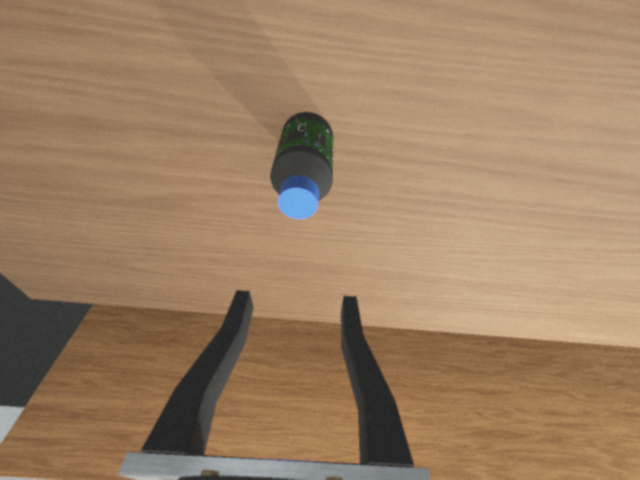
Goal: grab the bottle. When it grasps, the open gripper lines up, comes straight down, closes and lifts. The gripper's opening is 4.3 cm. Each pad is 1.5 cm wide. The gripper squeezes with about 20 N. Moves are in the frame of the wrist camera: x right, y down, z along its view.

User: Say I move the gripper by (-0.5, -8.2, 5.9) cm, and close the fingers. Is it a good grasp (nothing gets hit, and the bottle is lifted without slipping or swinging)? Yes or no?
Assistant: No

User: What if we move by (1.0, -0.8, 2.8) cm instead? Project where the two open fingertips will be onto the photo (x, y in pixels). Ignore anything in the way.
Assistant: (281, 275) and (355, 279)

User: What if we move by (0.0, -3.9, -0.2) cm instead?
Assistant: (250, 217) and (342, 222)
